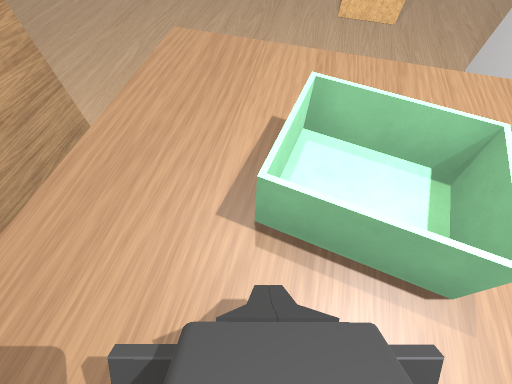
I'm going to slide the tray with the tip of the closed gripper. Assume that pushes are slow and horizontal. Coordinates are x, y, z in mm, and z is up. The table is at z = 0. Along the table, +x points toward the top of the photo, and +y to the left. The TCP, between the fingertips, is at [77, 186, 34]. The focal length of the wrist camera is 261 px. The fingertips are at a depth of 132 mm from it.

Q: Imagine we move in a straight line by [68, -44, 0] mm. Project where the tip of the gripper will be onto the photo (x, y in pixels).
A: [333, 183]

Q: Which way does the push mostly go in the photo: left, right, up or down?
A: up

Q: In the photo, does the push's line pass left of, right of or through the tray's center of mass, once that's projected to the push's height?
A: Left of it

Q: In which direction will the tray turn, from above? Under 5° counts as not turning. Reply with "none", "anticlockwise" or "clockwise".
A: clockwise
